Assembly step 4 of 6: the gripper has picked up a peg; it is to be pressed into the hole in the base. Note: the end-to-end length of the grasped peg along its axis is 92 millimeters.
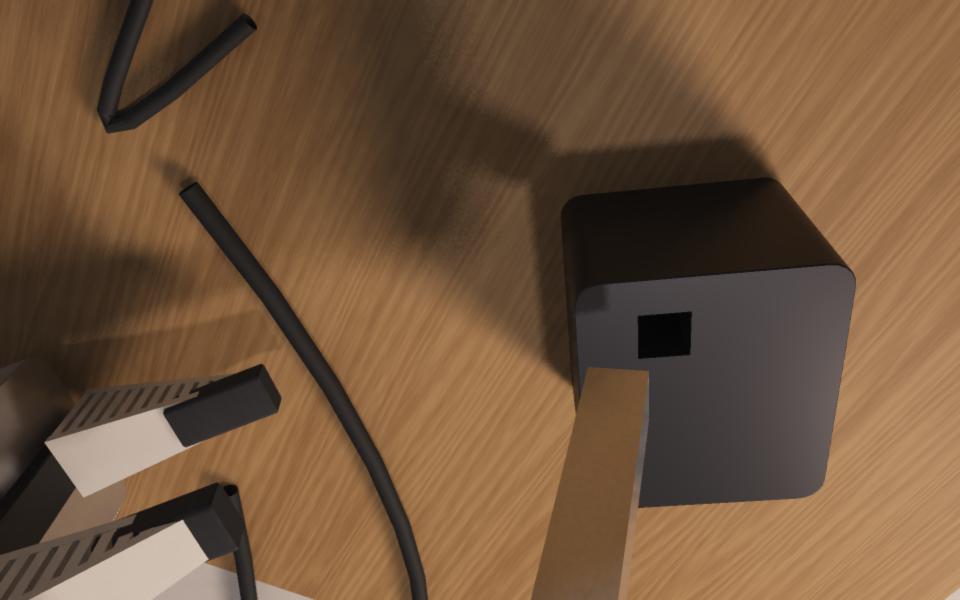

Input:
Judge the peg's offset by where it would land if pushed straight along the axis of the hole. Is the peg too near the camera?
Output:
Yes
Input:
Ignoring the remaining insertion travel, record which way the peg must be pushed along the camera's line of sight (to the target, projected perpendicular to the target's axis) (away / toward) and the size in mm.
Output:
Away, 9 mm
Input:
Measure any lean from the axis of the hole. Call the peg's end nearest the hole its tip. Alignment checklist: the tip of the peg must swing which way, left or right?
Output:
left
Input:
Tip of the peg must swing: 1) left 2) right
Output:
1
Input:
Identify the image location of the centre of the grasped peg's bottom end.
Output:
[618, 392]
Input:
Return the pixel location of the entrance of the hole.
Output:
[664, 335]
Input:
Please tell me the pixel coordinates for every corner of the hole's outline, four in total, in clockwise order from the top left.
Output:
[637, 315], [691, 311], [690, 355], [638, 359]
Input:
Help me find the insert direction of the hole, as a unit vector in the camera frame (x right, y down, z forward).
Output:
[0.03, -0.52, 0.86]
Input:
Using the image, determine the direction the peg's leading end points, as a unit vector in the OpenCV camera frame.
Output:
[0.26, -0.53, 0.80]
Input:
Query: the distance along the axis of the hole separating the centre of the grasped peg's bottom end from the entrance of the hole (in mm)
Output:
27
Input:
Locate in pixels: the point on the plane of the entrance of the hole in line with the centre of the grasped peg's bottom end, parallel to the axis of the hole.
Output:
[603, 316]
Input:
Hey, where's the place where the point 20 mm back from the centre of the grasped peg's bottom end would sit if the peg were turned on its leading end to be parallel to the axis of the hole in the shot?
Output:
[633, 465]
